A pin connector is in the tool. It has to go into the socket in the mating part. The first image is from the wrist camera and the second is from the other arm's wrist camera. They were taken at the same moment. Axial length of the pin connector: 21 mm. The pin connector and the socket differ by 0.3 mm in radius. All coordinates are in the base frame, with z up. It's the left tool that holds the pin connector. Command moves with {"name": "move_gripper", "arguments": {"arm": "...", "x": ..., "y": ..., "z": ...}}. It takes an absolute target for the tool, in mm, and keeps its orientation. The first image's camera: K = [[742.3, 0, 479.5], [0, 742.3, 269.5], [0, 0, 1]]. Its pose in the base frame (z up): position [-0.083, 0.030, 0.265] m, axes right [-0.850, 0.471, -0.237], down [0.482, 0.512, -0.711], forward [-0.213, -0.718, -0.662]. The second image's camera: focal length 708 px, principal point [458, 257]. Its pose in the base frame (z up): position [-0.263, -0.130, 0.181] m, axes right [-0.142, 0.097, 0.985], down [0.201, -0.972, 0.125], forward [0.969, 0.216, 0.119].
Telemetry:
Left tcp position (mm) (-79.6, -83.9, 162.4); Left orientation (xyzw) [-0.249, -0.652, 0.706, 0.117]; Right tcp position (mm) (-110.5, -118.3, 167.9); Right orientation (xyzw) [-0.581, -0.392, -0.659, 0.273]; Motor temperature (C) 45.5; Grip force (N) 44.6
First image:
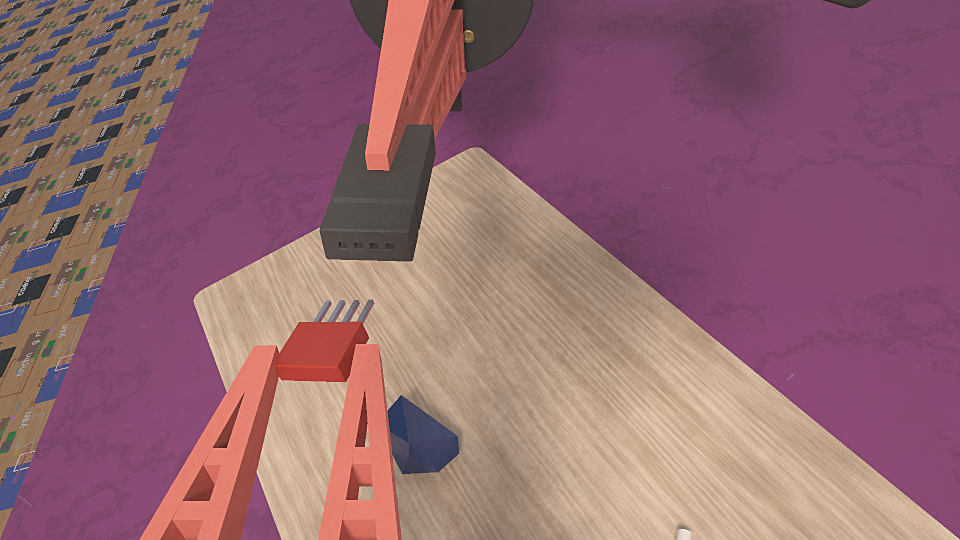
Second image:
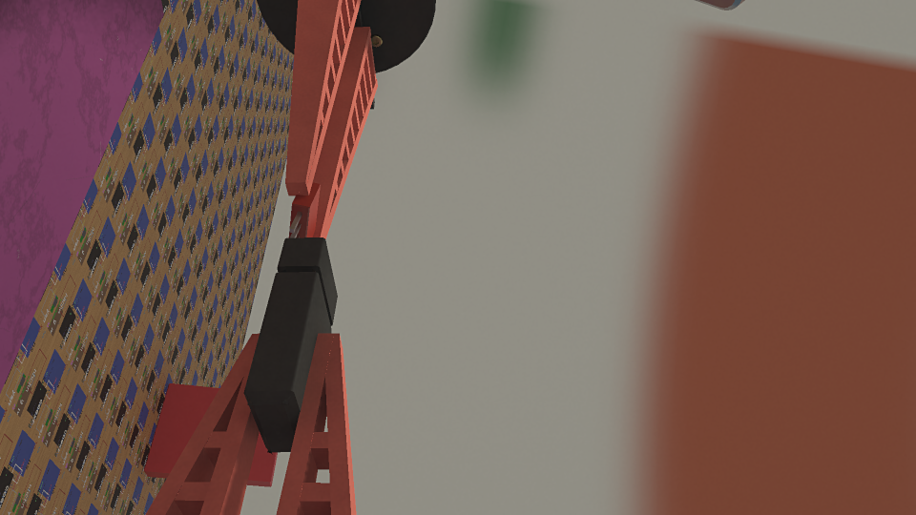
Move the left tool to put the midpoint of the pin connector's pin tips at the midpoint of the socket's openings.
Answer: {"name": "move_gripper", "arguments": {"arm": "left", "x": -88.5, "y": -89.6, "z": 169.1}}

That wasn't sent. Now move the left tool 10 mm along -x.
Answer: {"name": "move_gripper", "arguments": {"arm": "left", "x": -89.6, "y": -83.9, "z": 162.4}}

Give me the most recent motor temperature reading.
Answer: 45.5 C
